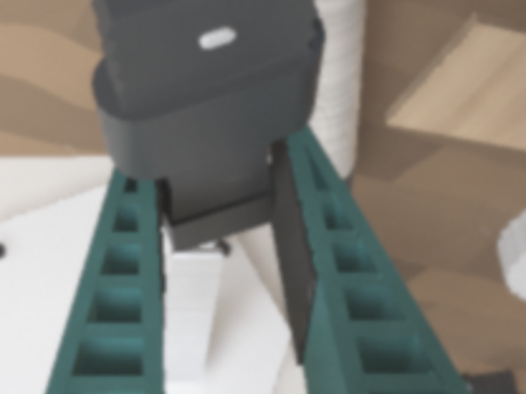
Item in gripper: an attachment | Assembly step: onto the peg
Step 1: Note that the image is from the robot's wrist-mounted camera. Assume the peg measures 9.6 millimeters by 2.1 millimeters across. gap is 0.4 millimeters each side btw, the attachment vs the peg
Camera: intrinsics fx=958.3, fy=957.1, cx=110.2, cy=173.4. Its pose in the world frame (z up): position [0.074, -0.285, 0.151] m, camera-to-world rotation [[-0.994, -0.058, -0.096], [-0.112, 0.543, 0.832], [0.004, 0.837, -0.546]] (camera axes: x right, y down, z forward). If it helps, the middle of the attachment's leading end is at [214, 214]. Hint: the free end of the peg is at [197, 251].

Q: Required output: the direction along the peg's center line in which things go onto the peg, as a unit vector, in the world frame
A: [-0.13, 0.99, 0.00]

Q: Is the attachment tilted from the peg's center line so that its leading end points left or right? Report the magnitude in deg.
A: Right, 4°

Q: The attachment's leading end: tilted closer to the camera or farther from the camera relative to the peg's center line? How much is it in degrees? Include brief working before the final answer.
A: If it were straight, the attachment would be seen about 31° from end-on
It's seen about 22° from end-on
Its back end leans 31 - 22 = 9° closer to the camera, so its leading end points farther from the camera
=> Farther, 9°

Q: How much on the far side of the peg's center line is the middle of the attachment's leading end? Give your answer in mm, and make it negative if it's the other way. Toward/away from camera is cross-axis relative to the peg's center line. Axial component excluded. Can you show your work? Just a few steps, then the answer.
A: Leading end at [214, 214], peg at [197, 251]
Gap along the axis ≈ 28.3 mm
Pushed straight on, it lands at [202, 295]
Its miss has a component of 42.6 px closer to the camera
Scale that way ≈ 4.9 px/mm
Offset = 42.6 / 4.9 = 8.7 mm
=> -8.7

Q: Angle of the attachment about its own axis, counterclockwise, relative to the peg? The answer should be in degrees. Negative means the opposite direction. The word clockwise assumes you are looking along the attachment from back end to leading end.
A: 16

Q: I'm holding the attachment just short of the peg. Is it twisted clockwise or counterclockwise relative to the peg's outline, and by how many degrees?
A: Counterclockwise, 16 degrees.

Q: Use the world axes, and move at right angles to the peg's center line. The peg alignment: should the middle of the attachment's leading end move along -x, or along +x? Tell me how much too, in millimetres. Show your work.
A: Move right ≈ -2.1 mm, along [-0.98, -0.12, 0.18]
Move farther from the camera ≈ 8.7 mm, along [-0.18, -0.02, -0.98]
x: -2.1 × -0.98 + 8.7 × -0.18 = 0.5 mm
=> +x, 0.5 mm

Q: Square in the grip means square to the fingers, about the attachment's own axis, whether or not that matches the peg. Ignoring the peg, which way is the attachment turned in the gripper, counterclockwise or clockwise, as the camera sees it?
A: It's turned counterclockwise in the gripper.

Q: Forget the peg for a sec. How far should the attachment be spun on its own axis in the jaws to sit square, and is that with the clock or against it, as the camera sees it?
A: 17 degrees with the clock

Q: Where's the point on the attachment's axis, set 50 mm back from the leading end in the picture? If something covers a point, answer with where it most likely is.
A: [207, 36]

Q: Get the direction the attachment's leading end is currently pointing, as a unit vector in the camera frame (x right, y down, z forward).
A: [0.11, 0.42, 0.90]

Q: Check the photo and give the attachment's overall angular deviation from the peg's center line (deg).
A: 10°
